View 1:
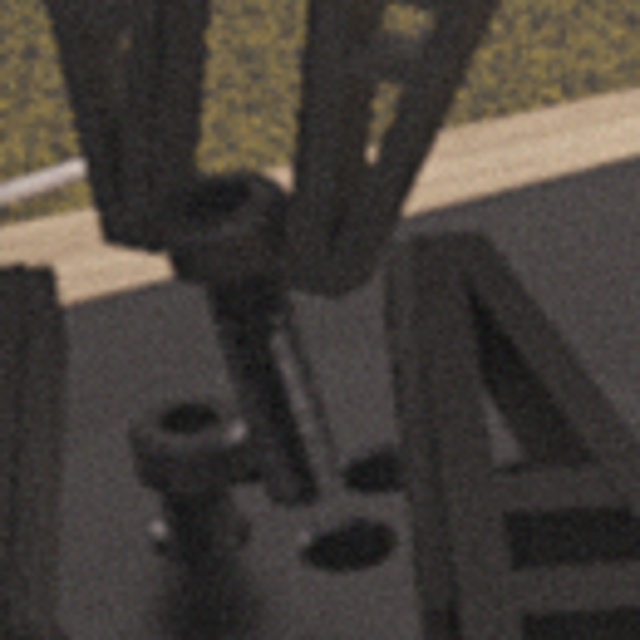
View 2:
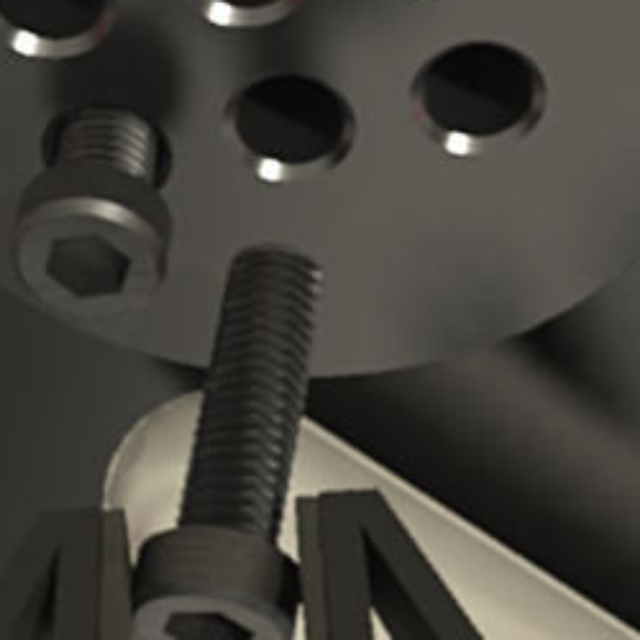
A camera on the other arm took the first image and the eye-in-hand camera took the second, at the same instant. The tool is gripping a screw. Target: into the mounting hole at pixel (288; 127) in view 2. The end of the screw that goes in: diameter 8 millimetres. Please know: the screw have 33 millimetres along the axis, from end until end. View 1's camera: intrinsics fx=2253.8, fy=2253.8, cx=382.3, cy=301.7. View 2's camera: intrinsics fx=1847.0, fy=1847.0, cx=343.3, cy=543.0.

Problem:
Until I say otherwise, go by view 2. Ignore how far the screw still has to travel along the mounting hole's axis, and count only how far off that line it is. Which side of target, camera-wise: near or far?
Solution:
Far.
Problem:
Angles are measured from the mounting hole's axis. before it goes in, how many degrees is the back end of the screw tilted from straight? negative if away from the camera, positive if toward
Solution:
-10°
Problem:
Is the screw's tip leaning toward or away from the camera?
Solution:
It's leaning toward the camera.
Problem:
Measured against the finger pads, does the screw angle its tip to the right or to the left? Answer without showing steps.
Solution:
right
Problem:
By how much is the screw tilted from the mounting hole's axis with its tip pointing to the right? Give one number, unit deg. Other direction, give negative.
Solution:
+5
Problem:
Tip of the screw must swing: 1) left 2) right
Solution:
1
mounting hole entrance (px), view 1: (346, 543)
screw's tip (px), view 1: (305, 486)
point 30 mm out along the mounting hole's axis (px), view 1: (325, 276)
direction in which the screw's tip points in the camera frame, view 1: [0.22, 0.83, 0.51]
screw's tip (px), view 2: (277, 272)
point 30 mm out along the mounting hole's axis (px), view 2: (268, 394)
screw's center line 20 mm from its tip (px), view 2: (237, 482)
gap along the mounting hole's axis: 10.2 mm
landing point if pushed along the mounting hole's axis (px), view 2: (283, 189)
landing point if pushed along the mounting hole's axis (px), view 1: (313, 575)
